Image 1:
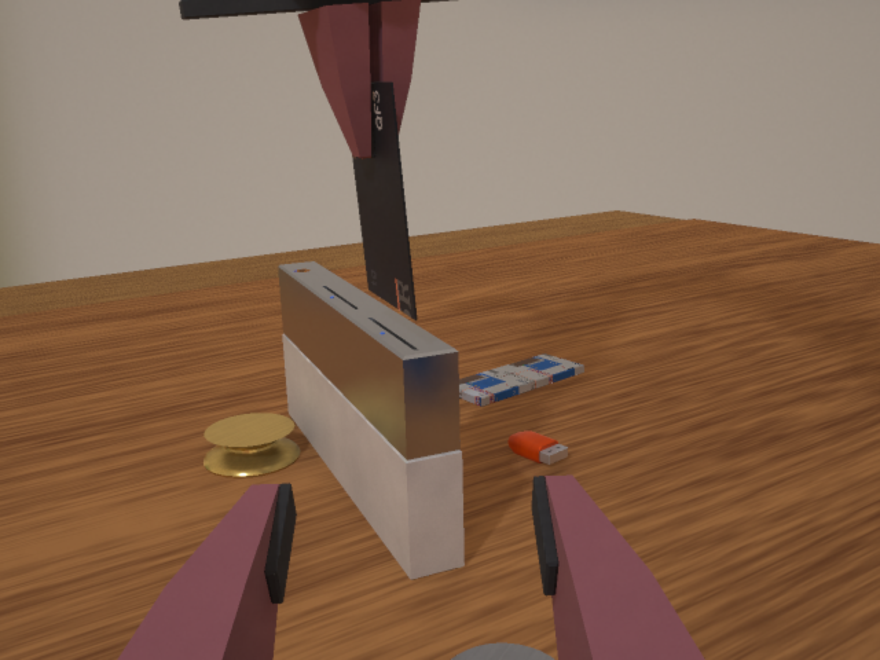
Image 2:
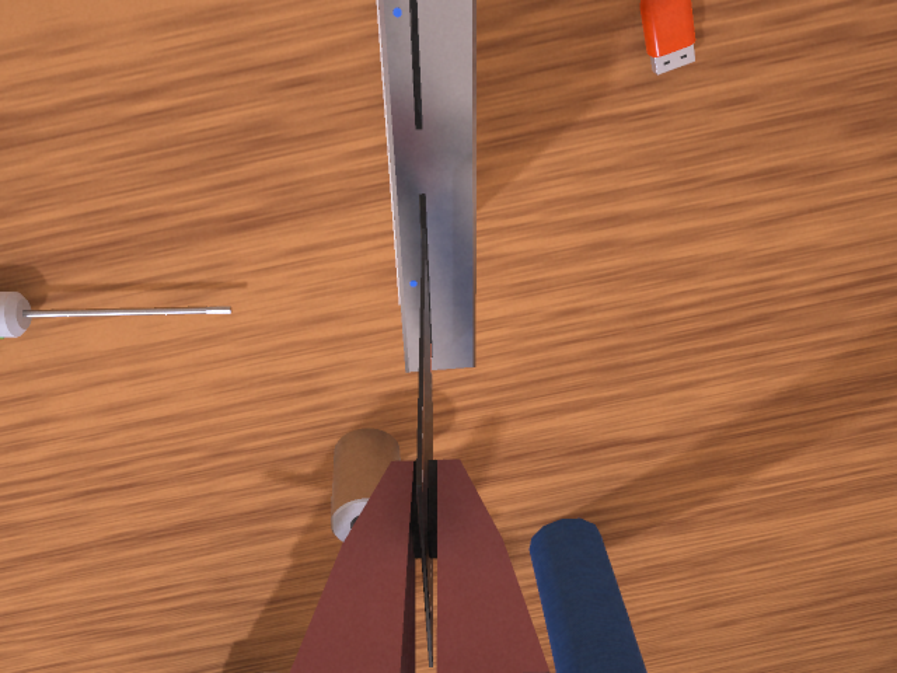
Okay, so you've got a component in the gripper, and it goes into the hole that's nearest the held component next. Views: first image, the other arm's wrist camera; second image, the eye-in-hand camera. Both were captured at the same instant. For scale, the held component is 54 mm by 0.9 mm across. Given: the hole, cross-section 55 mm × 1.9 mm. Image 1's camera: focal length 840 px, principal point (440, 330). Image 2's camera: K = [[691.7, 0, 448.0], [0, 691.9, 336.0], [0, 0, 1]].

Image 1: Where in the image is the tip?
(391, 304)

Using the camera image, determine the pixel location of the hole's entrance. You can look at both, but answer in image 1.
(391, 332)

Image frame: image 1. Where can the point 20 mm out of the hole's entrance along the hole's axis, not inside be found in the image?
(389, 284)

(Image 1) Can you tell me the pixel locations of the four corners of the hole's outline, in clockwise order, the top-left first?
(367, 318), (371, 317), (418, 349), (413, 349)

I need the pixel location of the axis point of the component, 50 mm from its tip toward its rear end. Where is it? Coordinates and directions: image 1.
(377, 179)

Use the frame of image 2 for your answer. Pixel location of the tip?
(427, 315)

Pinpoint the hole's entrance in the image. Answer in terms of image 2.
(426, 282)

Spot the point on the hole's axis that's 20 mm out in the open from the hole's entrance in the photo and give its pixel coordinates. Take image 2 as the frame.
(431, 320)

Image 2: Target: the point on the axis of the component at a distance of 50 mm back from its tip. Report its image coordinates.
(426, 444)

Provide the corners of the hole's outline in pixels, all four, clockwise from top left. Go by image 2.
(418, 195), (425, 195), (432, 356), (426, 356)

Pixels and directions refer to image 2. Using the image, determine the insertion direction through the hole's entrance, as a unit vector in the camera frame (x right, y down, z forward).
[-0.10, -0.57, 0.81]

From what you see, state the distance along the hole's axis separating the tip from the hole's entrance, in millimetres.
13 mm

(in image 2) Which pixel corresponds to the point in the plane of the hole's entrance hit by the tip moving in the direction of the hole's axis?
(424, 291)

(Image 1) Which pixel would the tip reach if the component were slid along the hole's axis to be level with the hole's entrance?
(392, 334)

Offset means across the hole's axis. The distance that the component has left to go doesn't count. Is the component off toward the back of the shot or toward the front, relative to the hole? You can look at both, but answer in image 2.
Toward the back

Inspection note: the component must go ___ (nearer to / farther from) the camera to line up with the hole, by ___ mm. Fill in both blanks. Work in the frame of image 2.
Nearer to, 3 mm

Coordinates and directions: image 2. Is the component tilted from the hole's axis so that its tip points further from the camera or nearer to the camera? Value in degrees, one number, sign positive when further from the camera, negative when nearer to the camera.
-1

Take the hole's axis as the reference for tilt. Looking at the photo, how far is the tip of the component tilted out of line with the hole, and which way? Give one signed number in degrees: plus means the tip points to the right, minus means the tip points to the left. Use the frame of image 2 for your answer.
5°

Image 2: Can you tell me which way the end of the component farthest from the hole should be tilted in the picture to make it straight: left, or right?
Right

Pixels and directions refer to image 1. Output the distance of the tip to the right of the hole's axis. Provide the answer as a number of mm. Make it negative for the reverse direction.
0

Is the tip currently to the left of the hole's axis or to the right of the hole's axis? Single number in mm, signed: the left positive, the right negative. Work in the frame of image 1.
0

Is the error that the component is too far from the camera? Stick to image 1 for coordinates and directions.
No

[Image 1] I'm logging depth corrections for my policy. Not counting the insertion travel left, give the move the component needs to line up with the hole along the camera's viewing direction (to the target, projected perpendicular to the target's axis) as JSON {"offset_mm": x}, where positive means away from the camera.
{"offset_mm": 3}
